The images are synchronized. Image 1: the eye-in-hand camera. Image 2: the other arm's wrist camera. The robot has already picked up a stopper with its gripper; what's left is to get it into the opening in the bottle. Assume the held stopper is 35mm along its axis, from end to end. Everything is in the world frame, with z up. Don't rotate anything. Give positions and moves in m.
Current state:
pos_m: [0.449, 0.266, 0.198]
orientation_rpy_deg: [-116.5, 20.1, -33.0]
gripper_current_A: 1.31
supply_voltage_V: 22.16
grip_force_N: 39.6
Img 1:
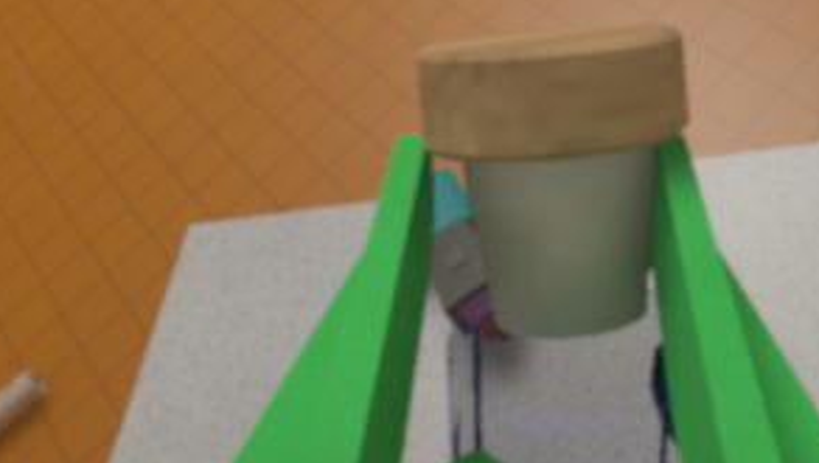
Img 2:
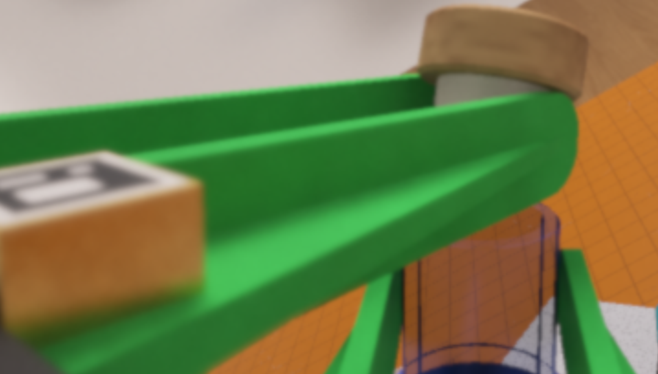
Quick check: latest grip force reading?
39.6 N
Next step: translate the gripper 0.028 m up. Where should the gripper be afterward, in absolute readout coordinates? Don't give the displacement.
[0.449, 0.266, 0.226]
